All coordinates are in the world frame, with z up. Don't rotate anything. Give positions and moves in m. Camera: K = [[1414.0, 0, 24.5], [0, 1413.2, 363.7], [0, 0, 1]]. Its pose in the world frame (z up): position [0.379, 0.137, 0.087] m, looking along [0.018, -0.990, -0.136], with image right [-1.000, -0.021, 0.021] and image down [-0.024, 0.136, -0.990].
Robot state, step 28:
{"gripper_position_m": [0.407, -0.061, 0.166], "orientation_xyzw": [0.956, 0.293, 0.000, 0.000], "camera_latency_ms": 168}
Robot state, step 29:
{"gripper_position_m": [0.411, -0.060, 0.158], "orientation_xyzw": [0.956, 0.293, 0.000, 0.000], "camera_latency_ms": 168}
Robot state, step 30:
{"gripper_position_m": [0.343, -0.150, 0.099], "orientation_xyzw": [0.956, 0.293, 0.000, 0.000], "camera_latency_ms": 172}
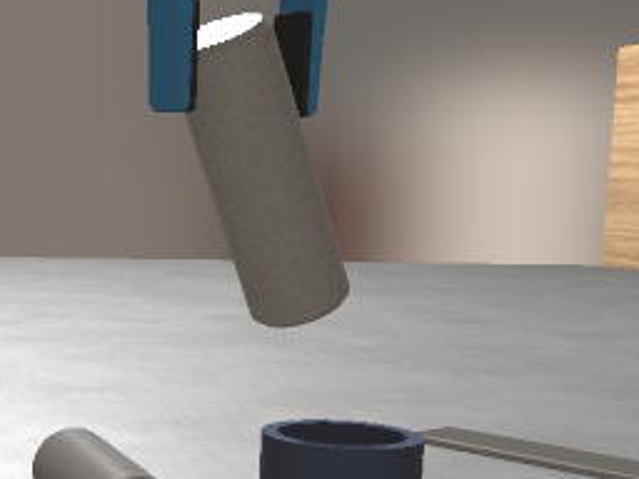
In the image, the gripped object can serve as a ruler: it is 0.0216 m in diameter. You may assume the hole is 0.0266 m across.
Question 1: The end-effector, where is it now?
[0.343, -0.150, 0.099]

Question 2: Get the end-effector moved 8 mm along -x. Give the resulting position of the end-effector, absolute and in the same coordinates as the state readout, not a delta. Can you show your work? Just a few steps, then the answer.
Now at [0.343, -0.150, 0.099]
Move by [-0.008, 0.000, 0.000]
x: 0.343 - 0.008 = 0.335
y: -0.150 + 0.000 = -0.150
z: 0.099 + 0.000 = 0.099
=> [0.335, -0.150, 0.099]
